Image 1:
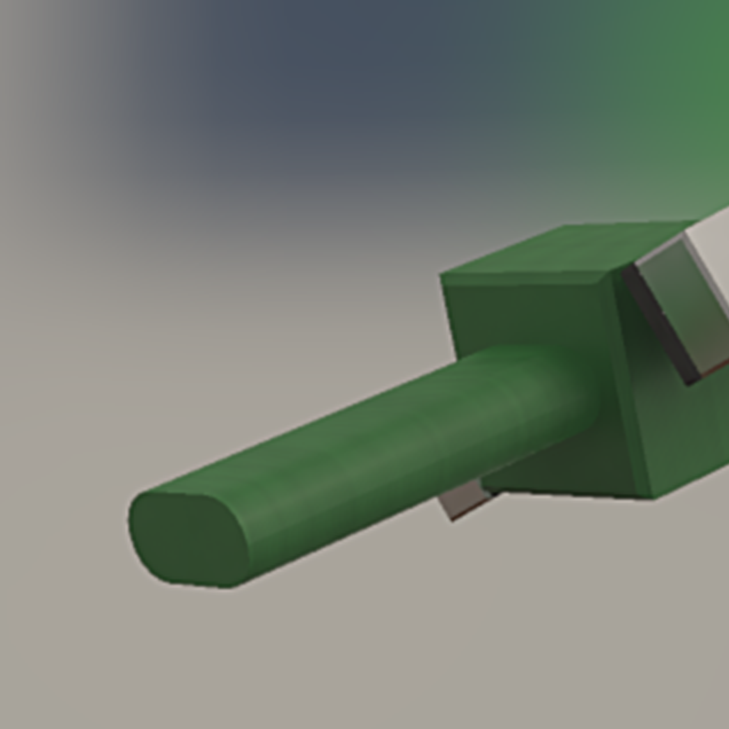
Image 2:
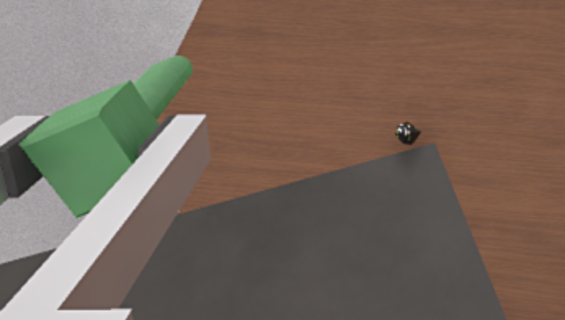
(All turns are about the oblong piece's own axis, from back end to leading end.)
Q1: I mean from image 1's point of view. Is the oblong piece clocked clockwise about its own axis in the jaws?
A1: Yes
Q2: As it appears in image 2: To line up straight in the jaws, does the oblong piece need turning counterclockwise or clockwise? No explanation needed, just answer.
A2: Clockwise
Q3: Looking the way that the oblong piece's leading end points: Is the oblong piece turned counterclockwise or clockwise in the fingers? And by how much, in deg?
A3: 23° counterclockwise
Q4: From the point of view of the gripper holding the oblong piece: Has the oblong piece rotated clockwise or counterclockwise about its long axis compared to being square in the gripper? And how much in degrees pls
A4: 23° counterclockwise
